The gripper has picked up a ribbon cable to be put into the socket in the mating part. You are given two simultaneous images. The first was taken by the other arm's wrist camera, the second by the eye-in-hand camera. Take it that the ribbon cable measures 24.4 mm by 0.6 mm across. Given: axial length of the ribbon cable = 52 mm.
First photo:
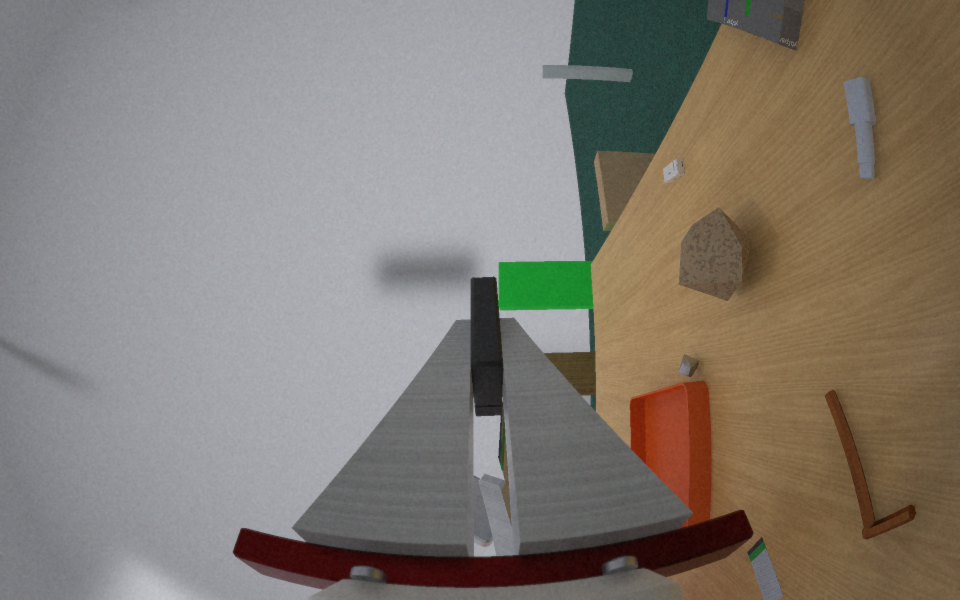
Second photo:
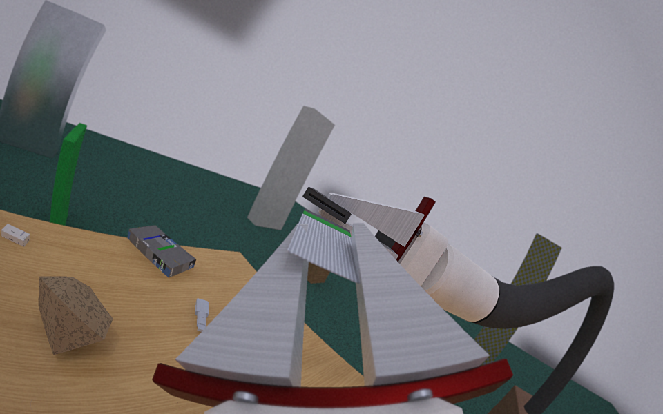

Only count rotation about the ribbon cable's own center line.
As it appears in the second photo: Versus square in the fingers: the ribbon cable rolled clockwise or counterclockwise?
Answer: Clockwise

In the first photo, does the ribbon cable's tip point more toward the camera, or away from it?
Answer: Toward

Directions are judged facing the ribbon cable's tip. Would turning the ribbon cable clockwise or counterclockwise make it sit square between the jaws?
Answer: Clockwise

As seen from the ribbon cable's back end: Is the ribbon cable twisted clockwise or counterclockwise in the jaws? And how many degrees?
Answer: Clockwise, 28°

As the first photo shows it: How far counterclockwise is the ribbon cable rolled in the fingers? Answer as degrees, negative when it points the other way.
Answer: 28
